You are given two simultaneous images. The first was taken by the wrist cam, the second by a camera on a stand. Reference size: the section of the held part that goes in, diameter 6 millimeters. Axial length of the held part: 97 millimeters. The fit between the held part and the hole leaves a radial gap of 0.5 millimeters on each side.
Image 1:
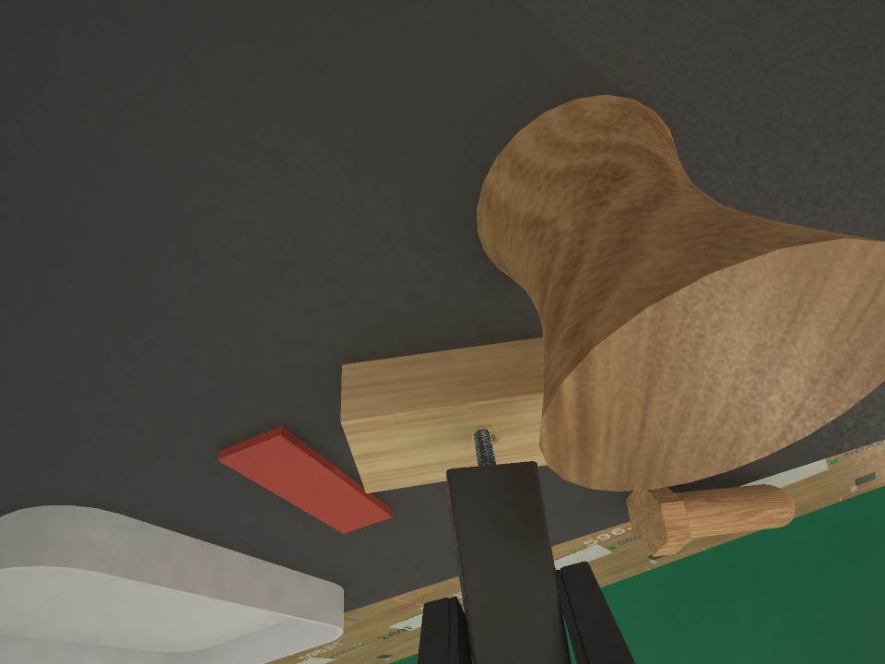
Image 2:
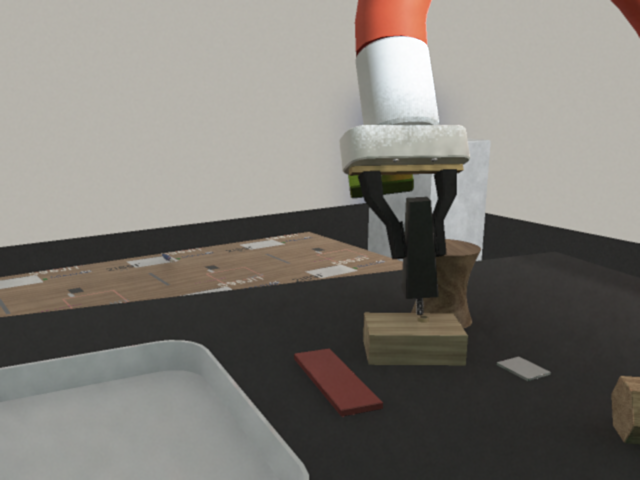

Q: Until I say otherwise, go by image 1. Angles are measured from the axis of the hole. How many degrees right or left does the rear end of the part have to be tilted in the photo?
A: 4° right.
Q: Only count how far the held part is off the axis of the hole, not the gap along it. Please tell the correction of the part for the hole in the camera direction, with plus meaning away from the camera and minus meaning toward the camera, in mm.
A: +5.8 mm
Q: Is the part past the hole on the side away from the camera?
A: No
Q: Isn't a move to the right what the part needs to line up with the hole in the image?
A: Yes
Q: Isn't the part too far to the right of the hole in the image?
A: No
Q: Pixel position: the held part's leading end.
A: (481, 432)
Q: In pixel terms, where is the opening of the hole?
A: (486, 439)
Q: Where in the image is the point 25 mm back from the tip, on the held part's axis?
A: (493, 504)
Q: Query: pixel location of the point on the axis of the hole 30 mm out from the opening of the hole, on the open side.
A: (507, 525)
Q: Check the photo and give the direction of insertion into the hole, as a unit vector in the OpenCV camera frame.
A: [-0.14, -0.69, 0.71]
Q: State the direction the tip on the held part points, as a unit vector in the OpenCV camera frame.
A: [-0.08, -0.71, 0.70]
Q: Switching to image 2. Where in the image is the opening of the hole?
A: (423, 316)
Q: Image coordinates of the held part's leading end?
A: (419, 314)
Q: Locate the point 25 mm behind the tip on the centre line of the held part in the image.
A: (419, 285)
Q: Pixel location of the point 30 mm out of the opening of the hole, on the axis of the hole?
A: (425, 282)
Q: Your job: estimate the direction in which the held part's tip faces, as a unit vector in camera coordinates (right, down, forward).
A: [0.05, 0.97, 0.25]
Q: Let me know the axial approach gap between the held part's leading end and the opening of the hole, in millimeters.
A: 0.3
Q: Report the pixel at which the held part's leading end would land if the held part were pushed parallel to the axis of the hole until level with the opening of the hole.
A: (419, 314)
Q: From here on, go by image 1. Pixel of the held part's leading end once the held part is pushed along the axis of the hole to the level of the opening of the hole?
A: (481, 431)
